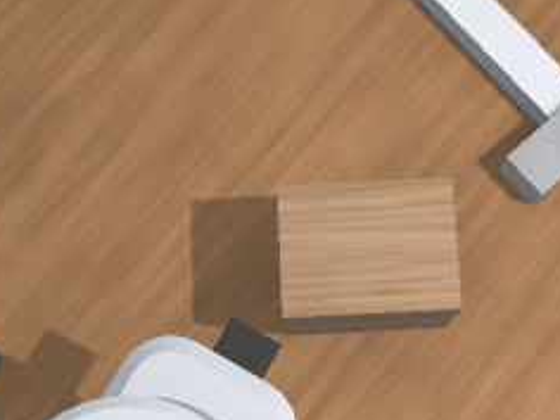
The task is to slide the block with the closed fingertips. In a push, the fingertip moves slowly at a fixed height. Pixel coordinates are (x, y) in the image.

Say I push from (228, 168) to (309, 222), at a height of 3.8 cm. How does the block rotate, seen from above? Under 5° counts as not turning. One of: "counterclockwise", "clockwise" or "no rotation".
no rotation
